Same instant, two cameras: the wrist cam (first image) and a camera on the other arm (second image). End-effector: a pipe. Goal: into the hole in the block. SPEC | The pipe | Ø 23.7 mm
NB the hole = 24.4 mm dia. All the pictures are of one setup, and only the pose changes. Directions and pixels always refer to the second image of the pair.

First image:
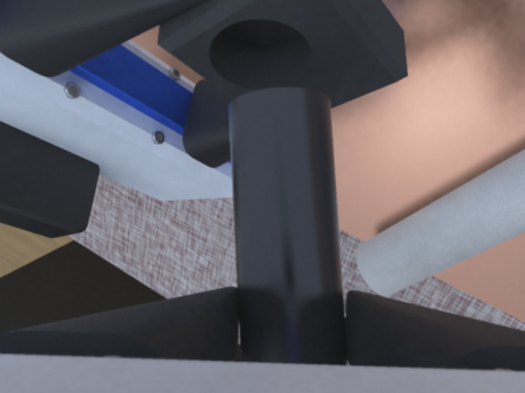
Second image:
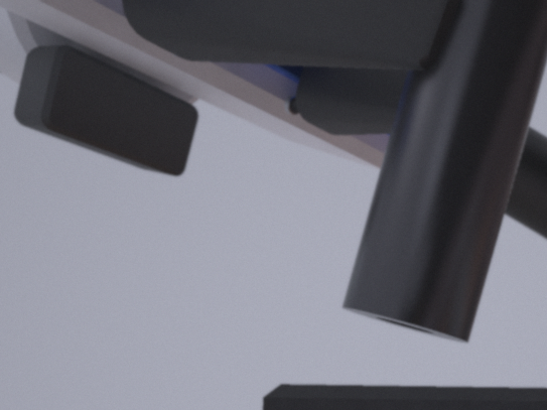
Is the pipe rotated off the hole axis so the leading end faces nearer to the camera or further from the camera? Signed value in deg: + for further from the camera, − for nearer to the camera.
7
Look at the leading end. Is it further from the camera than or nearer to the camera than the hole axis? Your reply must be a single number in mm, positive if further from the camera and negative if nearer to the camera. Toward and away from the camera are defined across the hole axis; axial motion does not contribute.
2

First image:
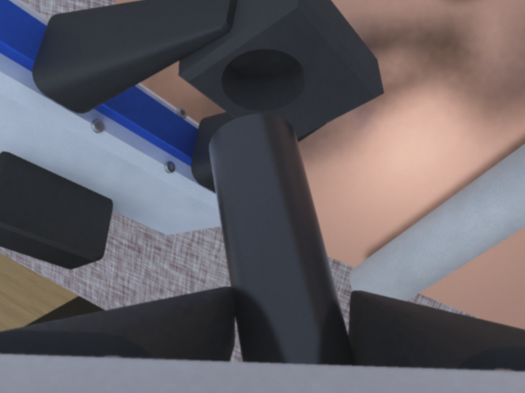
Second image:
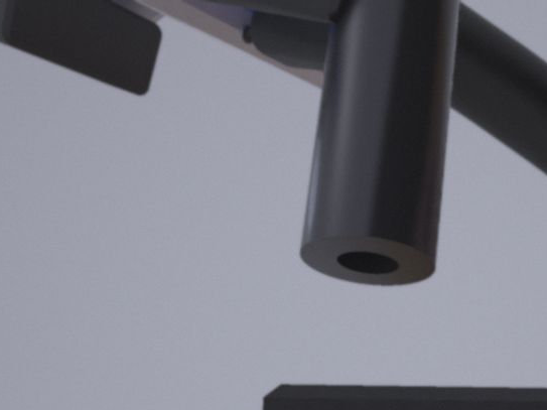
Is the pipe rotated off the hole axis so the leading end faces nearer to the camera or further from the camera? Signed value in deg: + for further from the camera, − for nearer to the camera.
-6
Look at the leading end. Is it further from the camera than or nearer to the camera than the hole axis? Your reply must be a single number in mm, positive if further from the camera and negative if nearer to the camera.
-3

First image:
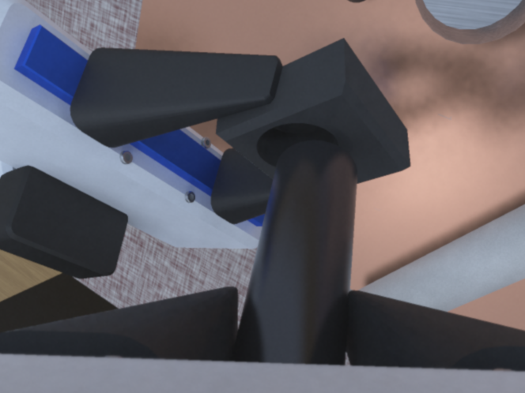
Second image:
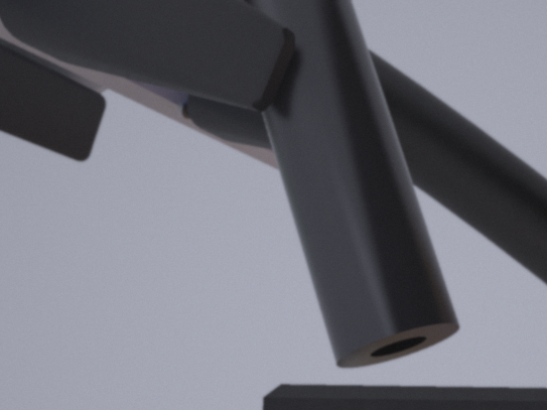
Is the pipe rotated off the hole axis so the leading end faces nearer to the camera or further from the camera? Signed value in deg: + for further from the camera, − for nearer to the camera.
-4
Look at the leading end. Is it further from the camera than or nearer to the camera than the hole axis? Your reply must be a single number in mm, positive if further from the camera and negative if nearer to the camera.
5

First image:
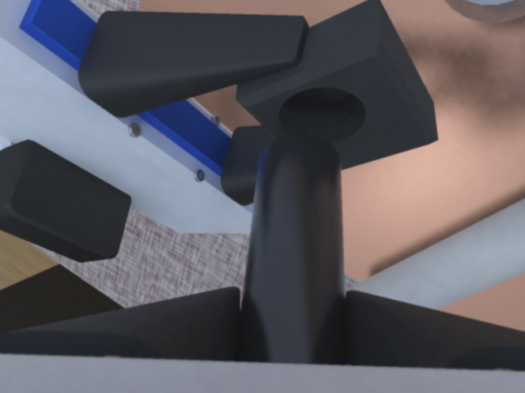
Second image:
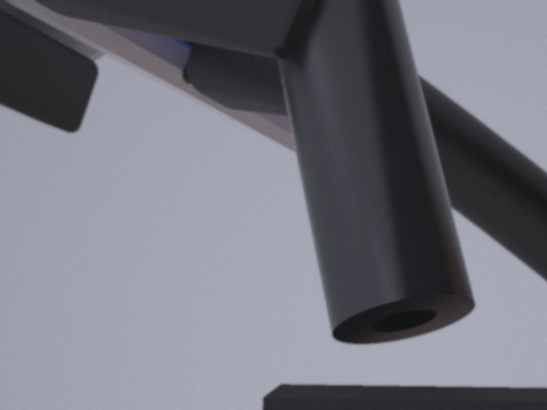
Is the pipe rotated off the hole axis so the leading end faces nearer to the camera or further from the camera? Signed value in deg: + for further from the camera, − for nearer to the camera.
-7
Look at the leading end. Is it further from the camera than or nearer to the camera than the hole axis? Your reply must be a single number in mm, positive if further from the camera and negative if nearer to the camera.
-10

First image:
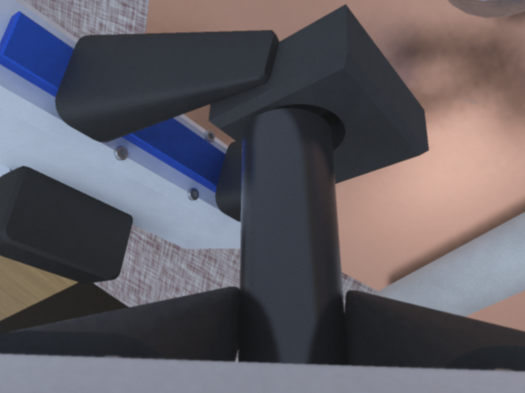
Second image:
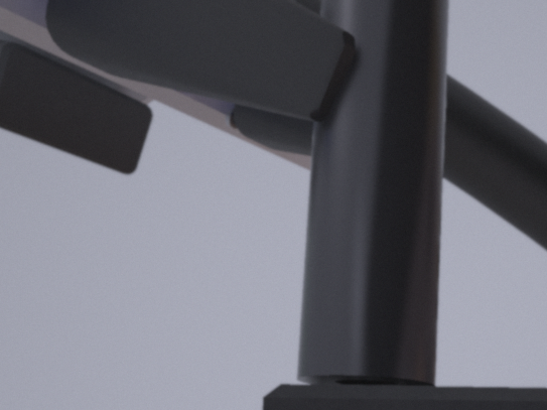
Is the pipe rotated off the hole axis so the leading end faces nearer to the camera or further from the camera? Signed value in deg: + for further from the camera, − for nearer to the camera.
-2
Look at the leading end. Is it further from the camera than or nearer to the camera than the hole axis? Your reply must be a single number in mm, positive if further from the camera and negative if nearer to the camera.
-2
